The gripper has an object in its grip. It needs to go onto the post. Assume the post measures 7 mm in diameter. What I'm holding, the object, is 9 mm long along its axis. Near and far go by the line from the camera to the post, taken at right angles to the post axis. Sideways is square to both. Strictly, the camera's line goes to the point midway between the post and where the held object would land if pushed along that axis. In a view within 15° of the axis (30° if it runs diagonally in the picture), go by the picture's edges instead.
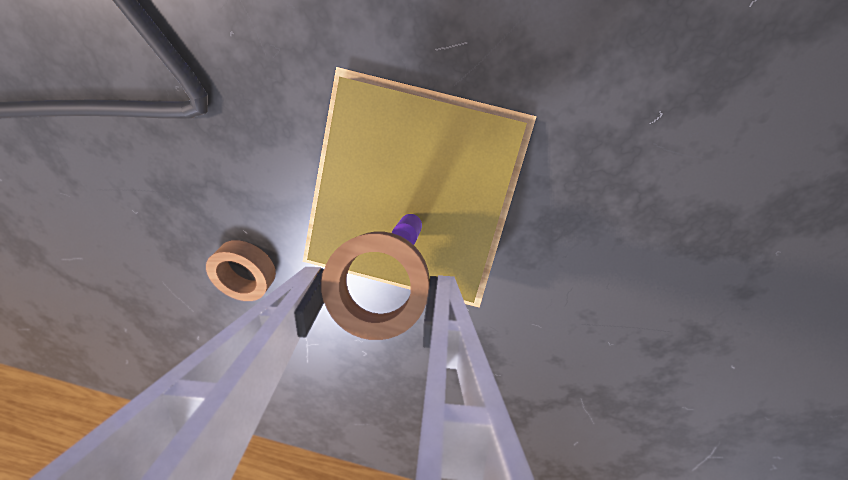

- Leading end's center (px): (380, 280)
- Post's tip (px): (403, 237)
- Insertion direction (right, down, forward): [0.08, -0.23, 0.97]
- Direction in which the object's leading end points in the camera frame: [0.04, -0.10, 0.99]
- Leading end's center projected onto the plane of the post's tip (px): (382, 275)

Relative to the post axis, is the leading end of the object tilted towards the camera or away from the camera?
Away

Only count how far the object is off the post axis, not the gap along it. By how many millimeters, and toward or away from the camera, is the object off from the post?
12 mm away from the camera.

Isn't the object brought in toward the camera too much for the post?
No
